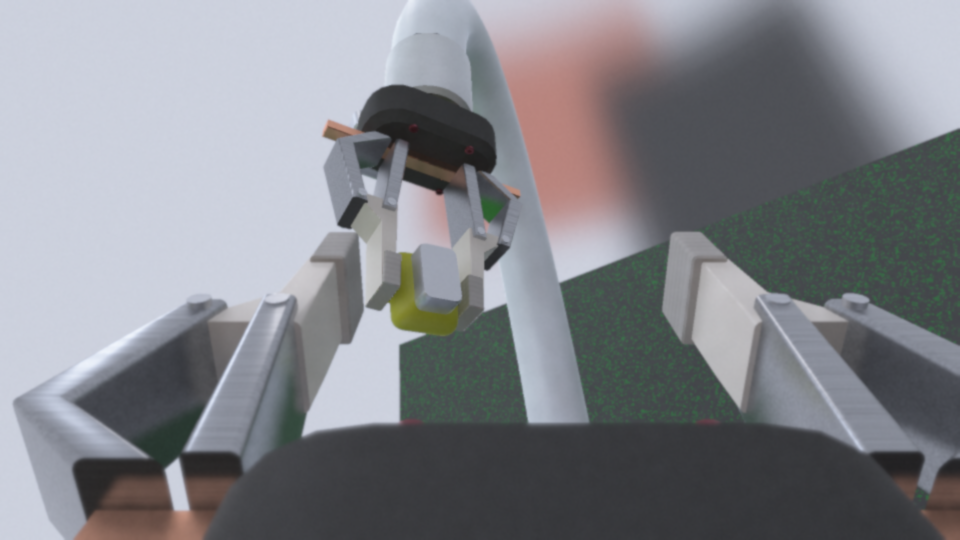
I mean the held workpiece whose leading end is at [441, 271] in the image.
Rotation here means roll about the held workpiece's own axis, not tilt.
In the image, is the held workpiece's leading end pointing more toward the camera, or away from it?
Toward
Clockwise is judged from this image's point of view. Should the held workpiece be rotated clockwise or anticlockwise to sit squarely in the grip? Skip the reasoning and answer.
Clockwise
